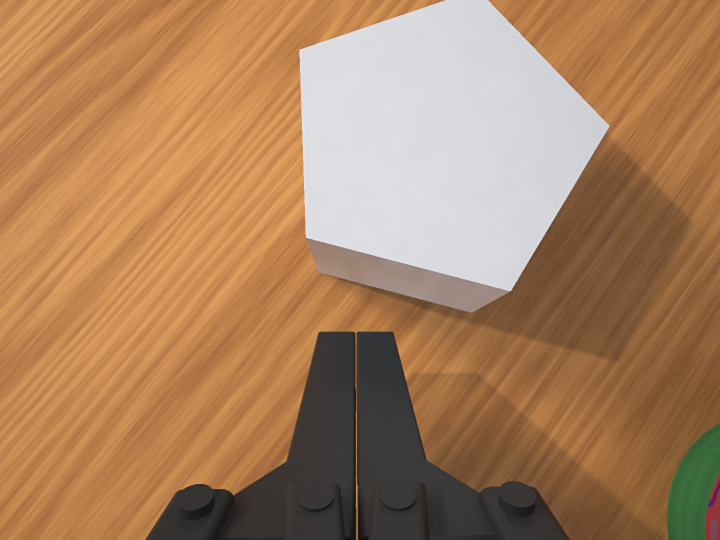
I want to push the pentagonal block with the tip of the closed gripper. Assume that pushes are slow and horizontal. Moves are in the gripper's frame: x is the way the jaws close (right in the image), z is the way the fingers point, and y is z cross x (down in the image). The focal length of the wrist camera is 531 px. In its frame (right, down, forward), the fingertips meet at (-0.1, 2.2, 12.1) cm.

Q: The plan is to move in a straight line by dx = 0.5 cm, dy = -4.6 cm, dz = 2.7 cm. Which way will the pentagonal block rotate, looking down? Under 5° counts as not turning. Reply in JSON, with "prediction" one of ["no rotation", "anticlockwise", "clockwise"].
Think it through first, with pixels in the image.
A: The push goes from (356, 368) to (375, 146).
In the image, it goes mostly up.
The center of mass is at (429, 167).
The push's line passes left of the center of mass.
Pushing up, left of the center of mass, turns it clockwise.
Answer: {"prediction": "clockwise"}
